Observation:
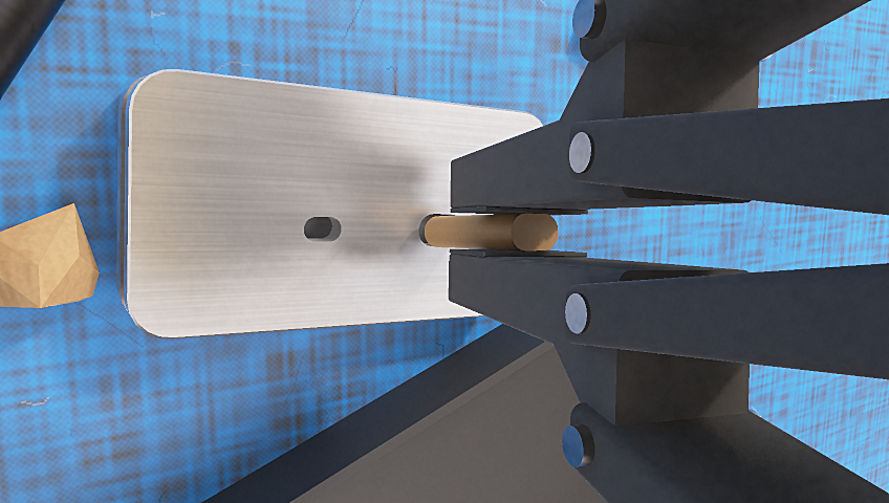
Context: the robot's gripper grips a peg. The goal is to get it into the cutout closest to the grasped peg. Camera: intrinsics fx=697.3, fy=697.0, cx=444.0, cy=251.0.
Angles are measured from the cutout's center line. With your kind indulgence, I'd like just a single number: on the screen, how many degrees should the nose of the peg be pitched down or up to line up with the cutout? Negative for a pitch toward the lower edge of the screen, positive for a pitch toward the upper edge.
+7°

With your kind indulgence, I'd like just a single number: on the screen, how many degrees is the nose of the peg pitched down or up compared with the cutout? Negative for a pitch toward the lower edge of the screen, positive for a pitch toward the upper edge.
-7°

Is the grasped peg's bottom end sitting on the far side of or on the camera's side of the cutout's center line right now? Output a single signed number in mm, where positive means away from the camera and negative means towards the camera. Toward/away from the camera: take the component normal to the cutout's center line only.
-0.9

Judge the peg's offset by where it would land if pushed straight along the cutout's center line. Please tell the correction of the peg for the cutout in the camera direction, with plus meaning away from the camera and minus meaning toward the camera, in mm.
+0.9 mm
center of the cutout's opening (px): [441, 230]
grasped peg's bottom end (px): [446, 231]
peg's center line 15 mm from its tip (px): [489, 231]
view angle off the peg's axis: 32 degrees
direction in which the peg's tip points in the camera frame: [-0.53, -0.03, 0.85]
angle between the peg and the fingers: 11 degrees
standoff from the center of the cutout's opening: 3.3 mm
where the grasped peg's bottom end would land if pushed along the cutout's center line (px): [437, 229]
